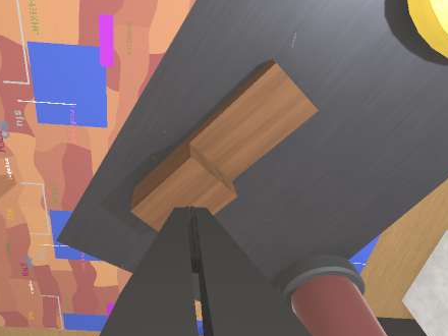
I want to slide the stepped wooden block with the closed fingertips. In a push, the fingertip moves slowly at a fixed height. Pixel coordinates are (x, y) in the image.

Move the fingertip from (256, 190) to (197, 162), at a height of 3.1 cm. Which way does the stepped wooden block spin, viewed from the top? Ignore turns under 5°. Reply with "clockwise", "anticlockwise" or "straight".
straight
